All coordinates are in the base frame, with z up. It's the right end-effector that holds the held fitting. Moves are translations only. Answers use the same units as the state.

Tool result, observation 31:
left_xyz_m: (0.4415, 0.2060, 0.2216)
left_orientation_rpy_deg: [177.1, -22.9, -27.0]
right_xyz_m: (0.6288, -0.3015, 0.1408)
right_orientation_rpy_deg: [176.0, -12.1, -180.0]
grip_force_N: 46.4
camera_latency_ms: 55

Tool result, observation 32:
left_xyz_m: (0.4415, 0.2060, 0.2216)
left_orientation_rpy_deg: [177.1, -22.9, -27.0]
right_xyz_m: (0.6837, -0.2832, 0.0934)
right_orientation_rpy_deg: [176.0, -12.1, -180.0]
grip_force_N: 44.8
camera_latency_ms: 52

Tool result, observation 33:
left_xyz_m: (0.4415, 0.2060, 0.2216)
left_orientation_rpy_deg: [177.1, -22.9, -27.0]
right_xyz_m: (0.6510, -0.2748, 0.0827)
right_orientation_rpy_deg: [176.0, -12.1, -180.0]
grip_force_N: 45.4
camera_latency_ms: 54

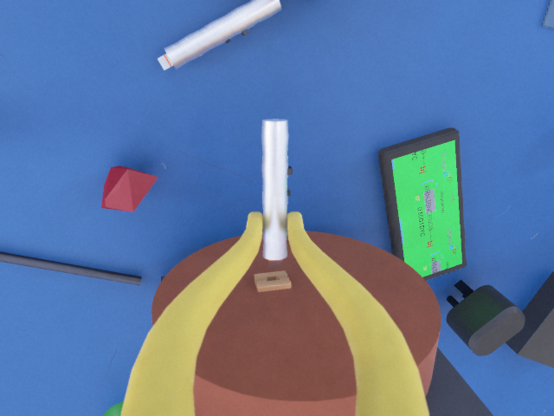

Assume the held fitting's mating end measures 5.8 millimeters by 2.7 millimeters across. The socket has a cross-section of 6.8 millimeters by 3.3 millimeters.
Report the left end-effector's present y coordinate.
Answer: 0.2060
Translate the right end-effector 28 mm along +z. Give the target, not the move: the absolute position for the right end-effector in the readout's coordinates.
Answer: (0.6510, -0.2748, 0.1107)
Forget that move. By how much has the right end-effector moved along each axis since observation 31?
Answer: (0.0222, 0.0267, -0.0581)
